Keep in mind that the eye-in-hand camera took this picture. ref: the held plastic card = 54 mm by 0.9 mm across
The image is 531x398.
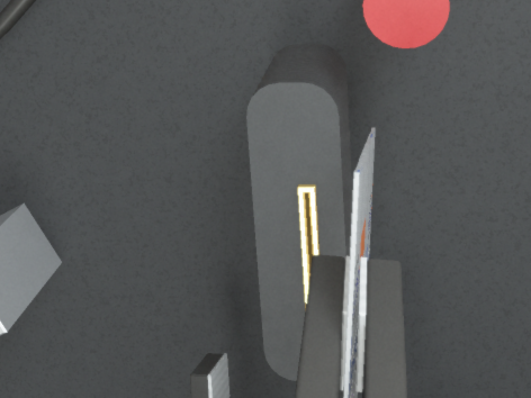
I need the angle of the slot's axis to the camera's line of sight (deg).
32°
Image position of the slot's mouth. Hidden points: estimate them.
(311, 275)
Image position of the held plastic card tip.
(369, 225)
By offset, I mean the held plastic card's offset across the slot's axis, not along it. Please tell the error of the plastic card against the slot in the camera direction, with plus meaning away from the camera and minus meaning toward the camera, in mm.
-27.6 mm
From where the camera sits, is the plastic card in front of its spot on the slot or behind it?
in front
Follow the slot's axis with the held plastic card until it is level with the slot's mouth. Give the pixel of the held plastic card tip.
(370, 200)
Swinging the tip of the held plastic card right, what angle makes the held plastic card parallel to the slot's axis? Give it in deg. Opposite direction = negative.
-3
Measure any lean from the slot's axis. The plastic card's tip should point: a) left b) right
a
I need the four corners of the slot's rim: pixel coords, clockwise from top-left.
(304, 197), (308, 197), (318, 351), (314, 351)
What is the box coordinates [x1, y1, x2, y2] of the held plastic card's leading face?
[363, 132, 375, 319]
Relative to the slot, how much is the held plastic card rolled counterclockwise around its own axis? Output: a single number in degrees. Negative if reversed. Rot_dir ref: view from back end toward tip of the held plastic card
-5
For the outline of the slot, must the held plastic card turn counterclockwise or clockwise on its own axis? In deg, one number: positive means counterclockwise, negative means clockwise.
5
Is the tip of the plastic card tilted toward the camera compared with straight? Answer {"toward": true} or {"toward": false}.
{"toward": false}
